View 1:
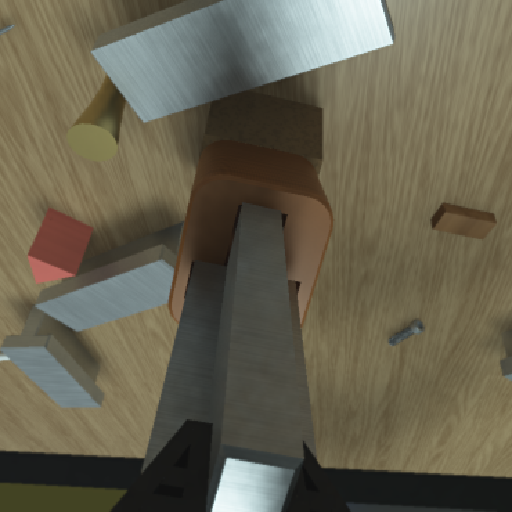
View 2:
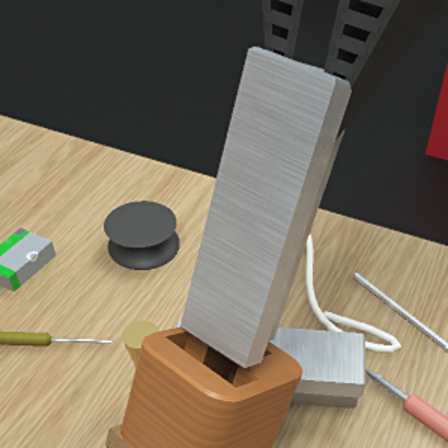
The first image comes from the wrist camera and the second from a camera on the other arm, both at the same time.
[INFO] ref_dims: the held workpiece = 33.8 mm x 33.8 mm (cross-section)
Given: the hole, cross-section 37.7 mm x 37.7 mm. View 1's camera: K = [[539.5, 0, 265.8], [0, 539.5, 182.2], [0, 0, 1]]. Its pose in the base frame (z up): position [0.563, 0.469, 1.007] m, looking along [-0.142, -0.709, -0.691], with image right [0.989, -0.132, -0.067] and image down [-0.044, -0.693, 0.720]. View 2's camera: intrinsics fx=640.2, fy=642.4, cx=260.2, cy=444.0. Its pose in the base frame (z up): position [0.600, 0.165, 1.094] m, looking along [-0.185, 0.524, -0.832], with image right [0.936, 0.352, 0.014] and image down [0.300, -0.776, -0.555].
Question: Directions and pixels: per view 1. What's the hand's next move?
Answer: Swing the held workpiece's tail end 2 degrees right, pivoting on its leading end. Shift the held workpiece 5 mm away from the camera. Then push it straight in.
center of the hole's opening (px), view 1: (250, 260)
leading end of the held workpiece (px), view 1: (249, 252)
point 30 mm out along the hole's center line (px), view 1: (252, 310)
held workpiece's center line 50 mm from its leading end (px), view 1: (245, 345)
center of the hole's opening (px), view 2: (230, 352)
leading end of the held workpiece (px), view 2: (237, 341)
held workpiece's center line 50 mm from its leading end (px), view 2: (274, 219)
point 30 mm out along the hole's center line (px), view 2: (253, 283)
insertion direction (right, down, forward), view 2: [-0.32, 0.78, 0.55]
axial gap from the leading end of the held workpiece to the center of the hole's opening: 3 mm
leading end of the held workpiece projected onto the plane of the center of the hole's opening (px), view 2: (235, 348)
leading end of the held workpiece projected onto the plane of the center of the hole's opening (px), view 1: (249, 247)
